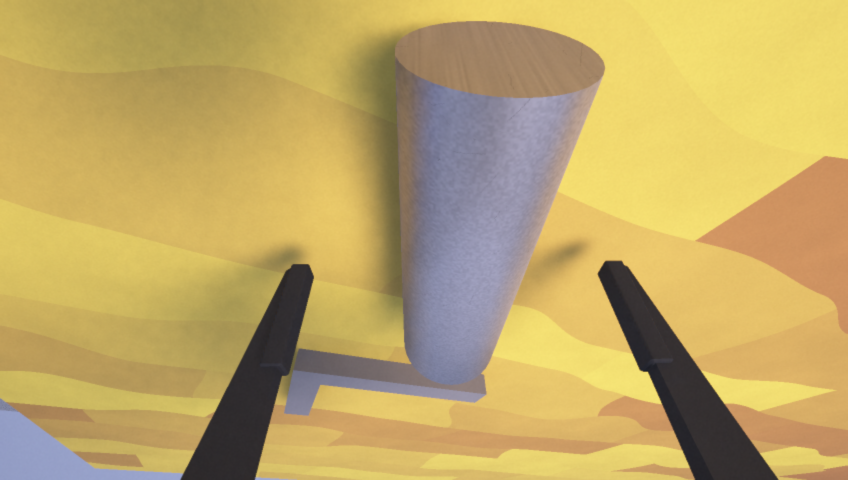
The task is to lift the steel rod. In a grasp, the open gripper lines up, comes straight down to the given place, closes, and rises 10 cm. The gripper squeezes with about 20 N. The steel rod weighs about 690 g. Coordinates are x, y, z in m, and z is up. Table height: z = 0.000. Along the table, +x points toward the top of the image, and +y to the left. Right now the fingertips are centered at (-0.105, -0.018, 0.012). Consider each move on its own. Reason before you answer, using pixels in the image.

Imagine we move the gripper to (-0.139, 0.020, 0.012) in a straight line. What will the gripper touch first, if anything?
Path of the gripper's tip: (456, 268) to (348, 324)
Height above the table: 0.012 m to 0.012 m
After 0.038 m, a finger hits the steel rod at (499, 319).
Answer: The steel rod

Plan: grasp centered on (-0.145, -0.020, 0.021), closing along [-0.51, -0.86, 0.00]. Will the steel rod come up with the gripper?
Open fingertips: (342, 323) and (541, 375)
Their height above the table: 0.021 m
Way in: clear.
The fingers overlap it by 0.013 m from their tips.
They meet a corner or a slope.
That's too steep for friction to hold.
Answer: No

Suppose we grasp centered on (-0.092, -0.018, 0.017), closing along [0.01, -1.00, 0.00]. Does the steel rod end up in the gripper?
Open fingertips: (296, 256) and (626, 252)
Their height above the table: 0.017 m
Way in: clear.
The fingers overlap it by 0.016 m from their tips.
Width at the pads: 0.033 m
Once gripped, the pads press on it about 5° from head-on.
Weight: about 690 g
Center of mass: (463, 252), 0.000 m horizontally from the middle of where it's gripped
The pads can hold that.
Answer: Yes.

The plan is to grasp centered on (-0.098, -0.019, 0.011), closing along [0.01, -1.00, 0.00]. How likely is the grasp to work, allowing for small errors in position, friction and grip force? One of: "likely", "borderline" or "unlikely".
Open fingertips: (309, 250) and (612, 247)
Their height above the table: 0.011 m
Way in: clear.
The fingers overlap it by 0.023 m from their tips.
Width at the pads: 0.033 m
Once gripped, the pads press on it head-on.
Weight: about 690 g
Center of mass: (463, 252), 0.006 m horizontally from the middle of where it's gripped
The pads can hold that.
Answer: likely

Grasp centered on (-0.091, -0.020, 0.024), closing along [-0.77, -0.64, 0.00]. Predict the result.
Open fingertips: (332, 153) and (546, 333)
Their height above the table: 0.024 m
Way in: clear.
The fingers overlap it by 0.010 m from their tips.
They meet a corner or a slope.
That's too steep for friction to hold.
Answer: It slips out of the fingers as they lift.

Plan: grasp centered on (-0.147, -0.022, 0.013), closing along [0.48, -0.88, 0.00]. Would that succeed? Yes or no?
Open fingertips: (365, 360) and (574, 306)
Their height above the table: 0.013 m
Way in: clear.
The fingers overlap it by 0.018 m from their tips.
They only catch its edge, so the first finger pushes it aside.
Answer: No

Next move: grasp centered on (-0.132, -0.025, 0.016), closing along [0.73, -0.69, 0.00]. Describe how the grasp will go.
Open fingertips: (390, 363) and (585, 267)
Their height above the table: 0.016 m
Way in: clear.
The fingers overlap it by 0.018 m from their tips.
They meet a corner or a slope.
That's too steep for friction to hold.
Answer: It slips out as the fingers close.

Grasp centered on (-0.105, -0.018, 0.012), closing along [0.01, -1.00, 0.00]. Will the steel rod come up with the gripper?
Open fingertips: (312, 270) and (600, 266)
Their height above the table: 0.012 m
Way in: clear.
The fingers overlap it by 0.022 m from their tips.
Width at the pads: 0.033 m
Once gripped, the pads press on it head-on.
Weight: about 690 g
Center of mass: (463, 252), 0.013 m horizontally from the middle of where it's gripped
The pads can hold that.
Answer: Yes.
